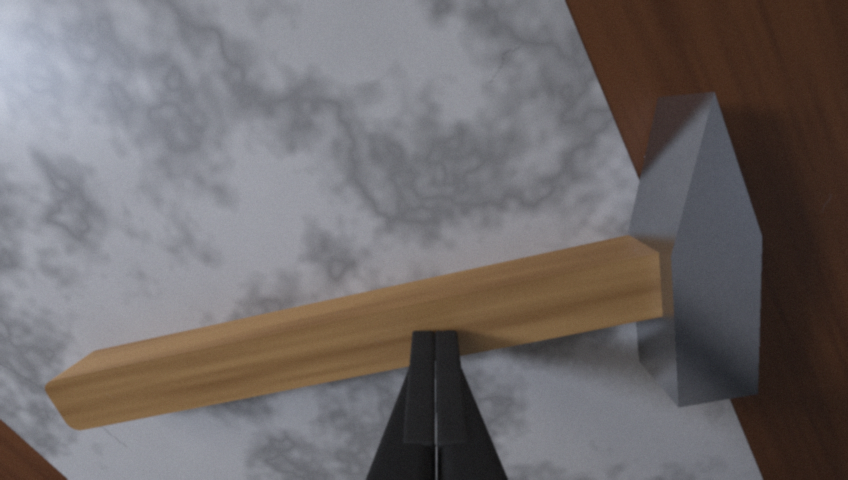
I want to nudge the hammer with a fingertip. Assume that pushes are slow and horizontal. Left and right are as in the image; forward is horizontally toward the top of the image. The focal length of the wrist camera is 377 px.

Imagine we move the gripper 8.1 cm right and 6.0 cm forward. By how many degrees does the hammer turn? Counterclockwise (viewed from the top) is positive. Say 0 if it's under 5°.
-29

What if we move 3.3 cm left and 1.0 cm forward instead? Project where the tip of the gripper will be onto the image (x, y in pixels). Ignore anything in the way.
(313, 313)

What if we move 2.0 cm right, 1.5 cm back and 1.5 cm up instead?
(515, 437)

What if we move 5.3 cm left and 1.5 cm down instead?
(264, 319)

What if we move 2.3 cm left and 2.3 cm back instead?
(354, 416)
